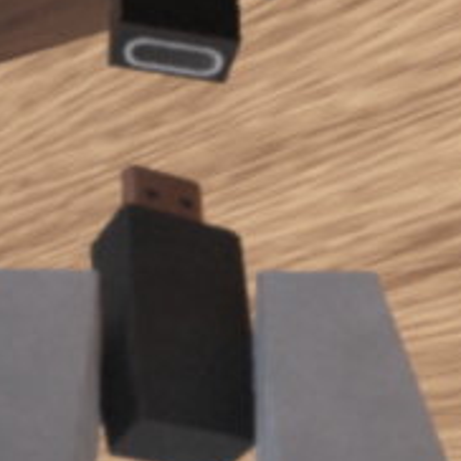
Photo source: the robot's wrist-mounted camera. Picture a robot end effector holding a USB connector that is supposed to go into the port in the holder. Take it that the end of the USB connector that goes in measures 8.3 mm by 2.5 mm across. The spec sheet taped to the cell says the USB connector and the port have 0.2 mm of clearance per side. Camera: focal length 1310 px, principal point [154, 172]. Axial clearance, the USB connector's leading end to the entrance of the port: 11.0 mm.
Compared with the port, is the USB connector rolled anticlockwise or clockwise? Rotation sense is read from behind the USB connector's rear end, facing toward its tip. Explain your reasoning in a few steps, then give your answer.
Across its tip, its midline runs from [122, 168] to [198, 189]
Matched to the port, that would run from [118, 175] to [202, 183]
So it's rolled about 15° clockwise
Final answer: Clockwise

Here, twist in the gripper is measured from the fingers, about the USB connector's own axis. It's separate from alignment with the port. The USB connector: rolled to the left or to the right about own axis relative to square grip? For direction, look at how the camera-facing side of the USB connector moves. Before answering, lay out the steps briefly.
Across its tip, its midline runs from [122, 168] to [198, 189]
Square in the fingers, that would run from [117, 181] to [203, 176]
So it's rolled about 28° to the right
Final answer: Right

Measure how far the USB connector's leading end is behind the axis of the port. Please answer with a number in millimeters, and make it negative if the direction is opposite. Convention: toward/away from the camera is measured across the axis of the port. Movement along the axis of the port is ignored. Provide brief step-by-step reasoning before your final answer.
Tip at [160, 179], port at [173, 57]
Gap along the axis ≈ 11.0 mm
Pushed straight in, it lands at [161, 92]
Its miss has a component of 35.2 px away from the viewer
Scale that way ≈ 6.86 px/mm
Offset = 35.2 / 6.86 = 5.1 mm
Final answer: 5.1

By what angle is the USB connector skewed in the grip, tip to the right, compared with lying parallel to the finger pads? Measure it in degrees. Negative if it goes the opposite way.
-4

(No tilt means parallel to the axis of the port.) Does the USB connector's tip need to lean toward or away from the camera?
It needs to lean toward the camera.

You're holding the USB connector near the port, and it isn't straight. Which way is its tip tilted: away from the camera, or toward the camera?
away

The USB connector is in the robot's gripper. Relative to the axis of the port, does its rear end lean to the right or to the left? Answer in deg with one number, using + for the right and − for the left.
4

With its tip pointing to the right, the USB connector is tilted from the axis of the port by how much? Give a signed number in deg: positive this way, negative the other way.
-4

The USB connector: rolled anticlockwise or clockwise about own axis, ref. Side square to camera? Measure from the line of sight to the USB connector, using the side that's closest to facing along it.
Clockwise

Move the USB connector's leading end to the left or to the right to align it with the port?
Right

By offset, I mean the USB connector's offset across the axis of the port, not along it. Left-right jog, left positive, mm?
-1.2 mm
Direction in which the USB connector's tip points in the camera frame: [-0.06, -0.77, 0.64]
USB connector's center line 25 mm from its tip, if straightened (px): [159, 416]
